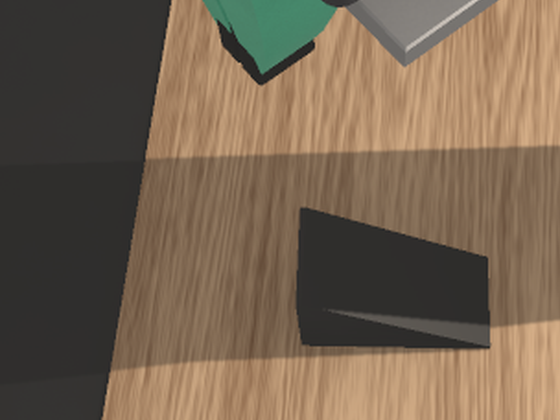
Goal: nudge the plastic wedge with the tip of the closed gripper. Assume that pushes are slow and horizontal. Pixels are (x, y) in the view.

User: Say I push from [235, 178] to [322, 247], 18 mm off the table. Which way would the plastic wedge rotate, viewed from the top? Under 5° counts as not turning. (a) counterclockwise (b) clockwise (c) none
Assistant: c
